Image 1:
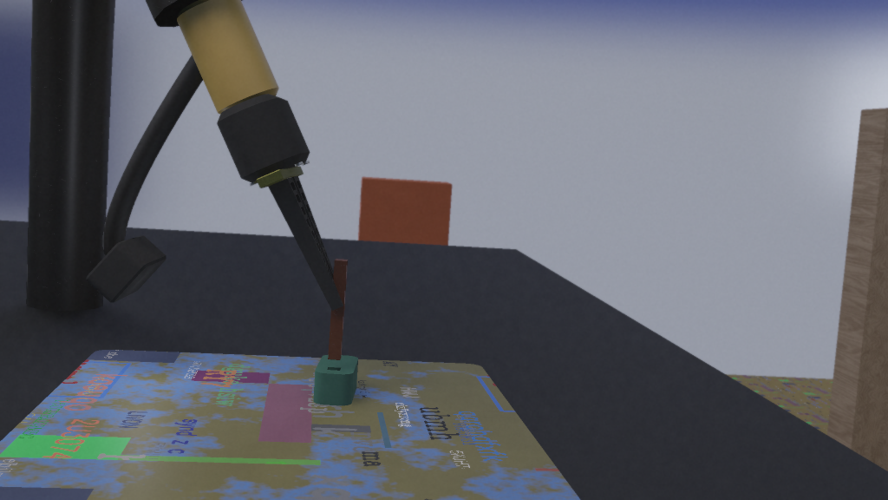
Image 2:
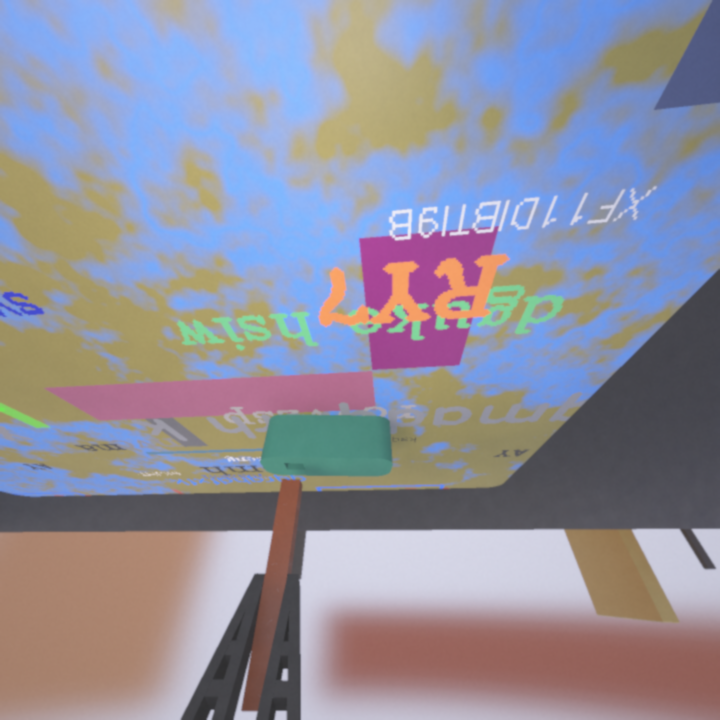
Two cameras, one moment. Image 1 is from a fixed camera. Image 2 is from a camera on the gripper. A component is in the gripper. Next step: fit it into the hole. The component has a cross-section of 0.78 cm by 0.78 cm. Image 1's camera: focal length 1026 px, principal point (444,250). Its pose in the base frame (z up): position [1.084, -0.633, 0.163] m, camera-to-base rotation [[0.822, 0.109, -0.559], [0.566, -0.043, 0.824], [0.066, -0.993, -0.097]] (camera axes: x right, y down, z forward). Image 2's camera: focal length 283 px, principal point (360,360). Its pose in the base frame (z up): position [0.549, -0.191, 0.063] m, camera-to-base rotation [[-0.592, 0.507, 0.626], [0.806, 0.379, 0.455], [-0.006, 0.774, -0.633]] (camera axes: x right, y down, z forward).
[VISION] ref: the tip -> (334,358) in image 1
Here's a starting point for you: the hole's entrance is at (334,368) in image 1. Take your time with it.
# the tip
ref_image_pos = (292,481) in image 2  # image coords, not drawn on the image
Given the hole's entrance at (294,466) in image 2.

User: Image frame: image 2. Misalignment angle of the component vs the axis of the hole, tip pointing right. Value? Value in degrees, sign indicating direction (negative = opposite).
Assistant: 0.2

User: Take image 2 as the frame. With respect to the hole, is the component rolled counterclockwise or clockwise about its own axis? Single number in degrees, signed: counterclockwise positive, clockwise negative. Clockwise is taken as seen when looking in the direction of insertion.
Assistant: 0.0

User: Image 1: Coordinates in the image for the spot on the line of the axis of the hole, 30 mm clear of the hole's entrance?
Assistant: (336,322)

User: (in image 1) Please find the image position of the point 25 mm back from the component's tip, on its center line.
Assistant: (337,319)

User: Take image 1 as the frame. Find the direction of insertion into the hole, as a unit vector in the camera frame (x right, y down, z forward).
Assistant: [-0.07, 0.99, 0.10]

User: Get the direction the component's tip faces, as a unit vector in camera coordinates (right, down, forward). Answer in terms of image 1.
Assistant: [-0.08, 0.99, 0.10]

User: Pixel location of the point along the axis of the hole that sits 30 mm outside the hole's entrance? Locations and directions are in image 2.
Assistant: (283,546)

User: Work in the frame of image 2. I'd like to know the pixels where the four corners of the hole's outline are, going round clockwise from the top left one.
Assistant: (283,463), (302,463), (305,469), (287,469)

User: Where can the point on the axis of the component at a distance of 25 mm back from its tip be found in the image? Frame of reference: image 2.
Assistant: (281,551)

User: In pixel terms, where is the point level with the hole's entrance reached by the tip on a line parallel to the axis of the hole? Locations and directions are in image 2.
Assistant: (294,466)

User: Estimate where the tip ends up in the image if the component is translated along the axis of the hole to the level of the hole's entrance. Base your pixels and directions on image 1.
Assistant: (334,368)
